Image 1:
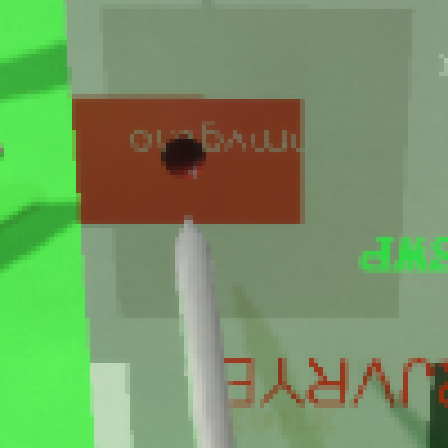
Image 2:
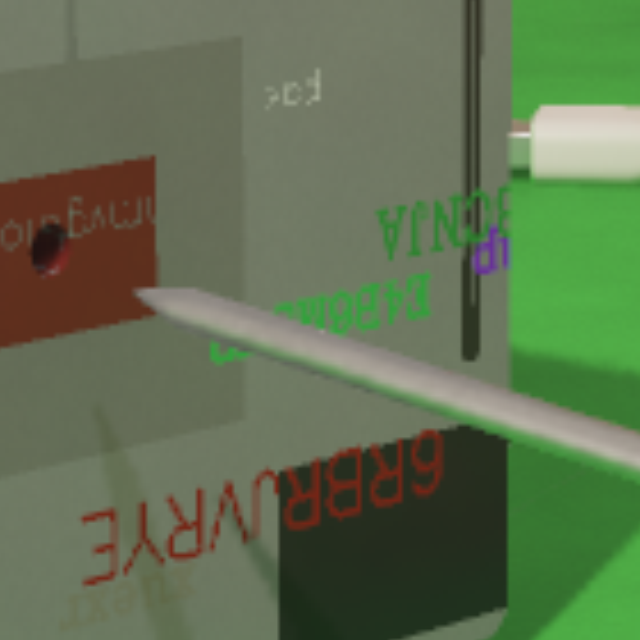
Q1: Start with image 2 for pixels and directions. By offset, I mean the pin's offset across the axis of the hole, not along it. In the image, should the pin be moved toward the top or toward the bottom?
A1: Top
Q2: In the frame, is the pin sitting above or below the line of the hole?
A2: Below
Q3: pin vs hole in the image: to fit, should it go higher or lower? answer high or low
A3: high
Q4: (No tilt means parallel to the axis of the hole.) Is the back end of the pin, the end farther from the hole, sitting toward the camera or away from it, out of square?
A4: Away from it
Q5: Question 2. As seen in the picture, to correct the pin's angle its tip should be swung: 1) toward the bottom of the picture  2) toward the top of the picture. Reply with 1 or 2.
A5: 1
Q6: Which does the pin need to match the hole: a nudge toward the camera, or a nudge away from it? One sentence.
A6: It needs a nudge toward the camera.
